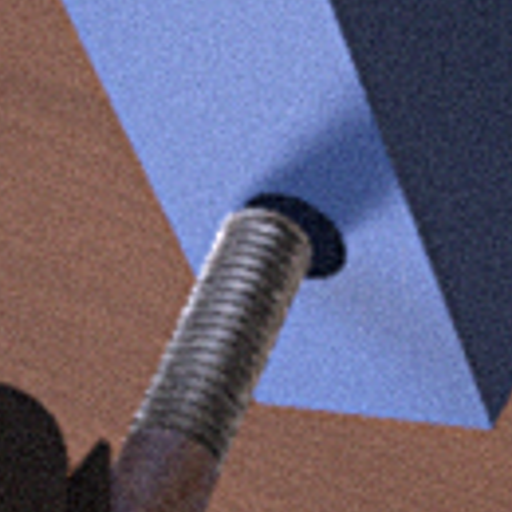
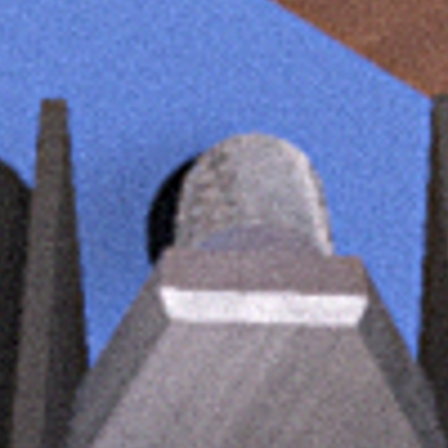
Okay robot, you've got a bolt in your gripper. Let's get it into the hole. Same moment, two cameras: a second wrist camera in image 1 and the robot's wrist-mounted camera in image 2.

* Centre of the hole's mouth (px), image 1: (293, 236)
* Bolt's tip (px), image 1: (267, 240)
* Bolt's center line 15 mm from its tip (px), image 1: (208, 376)
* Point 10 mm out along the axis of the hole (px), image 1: (238, 322)
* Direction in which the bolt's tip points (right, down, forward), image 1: [0.35, -0.78, 0.52]
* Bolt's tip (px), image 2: (253, 201)
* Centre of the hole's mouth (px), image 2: (230, 234)
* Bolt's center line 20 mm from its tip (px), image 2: (254, 288)
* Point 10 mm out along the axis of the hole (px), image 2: (250, 256)
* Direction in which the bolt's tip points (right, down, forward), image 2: [0.02, -0.07, 1.00]
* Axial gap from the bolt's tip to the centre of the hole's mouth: 0.7 mm
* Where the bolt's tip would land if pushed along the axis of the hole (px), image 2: (251, 200)
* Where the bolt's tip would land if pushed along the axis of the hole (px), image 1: (271, 235)

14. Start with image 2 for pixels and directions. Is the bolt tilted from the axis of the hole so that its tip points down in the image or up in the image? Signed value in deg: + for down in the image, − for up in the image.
-6

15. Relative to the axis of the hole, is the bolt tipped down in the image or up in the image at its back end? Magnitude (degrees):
6° down

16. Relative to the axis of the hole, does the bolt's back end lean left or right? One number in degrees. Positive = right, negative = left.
-6

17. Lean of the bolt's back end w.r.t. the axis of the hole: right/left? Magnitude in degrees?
6° left

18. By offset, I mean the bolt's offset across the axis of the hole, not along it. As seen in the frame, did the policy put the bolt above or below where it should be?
Above
